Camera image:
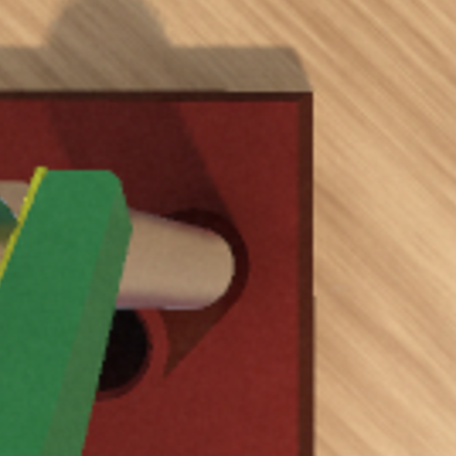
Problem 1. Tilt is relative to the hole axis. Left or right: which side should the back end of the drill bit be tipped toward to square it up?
Left

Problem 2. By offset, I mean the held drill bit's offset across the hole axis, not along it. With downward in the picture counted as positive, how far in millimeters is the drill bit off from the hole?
-15 mm

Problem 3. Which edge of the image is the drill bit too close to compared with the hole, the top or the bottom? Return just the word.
top

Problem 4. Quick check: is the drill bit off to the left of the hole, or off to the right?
It's off to the right.

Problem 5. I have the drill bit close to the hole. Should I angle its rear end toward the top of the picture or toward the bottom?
Bottom

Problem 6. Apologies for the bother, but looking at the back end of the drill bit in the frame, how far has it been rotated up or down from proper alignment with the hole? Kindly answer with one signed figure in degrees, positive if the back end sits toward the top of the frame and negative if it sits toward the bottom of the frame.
+16°

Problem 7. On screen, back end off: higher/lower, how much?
Higher, 16°
